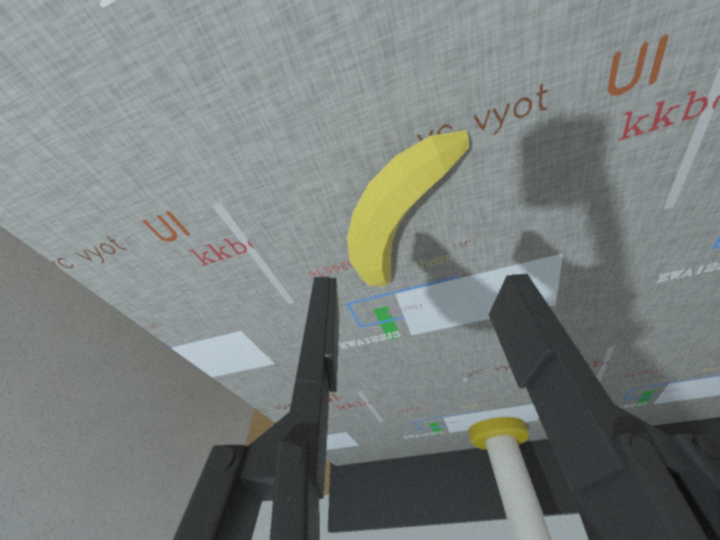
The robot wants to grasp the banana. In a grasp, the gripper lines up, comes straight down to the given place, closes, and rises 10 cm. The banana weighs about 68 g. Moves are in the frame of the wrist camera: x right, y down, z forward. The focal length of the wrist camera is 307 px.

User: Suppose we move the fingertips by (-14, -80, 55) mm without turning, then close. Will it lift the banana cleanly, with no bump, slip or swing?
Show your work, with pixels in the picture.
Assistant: Open fingertips: (320, 148) and (429, 147)
Their height above the table: 11 mm
Way in: a finger hits the banana at (431, 175).
Answer: No.

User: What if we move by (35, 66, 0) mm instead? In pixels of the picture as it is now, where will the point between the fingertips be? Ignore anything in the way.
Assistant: (507, 464)

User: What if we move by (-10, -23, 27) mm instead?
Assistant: (385, 243)

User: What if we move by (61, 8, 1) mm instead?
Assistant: (572, 317)

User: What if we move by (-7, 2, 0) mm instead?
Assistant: (400, 302)

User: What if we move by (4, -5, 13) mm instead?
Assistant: (421, 281)

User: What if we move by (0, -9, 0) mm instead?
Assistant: (417, 274)

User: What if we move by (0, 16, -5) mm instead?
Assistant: (420, 342)

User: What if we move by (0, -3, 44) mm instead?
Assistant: (402, 284)
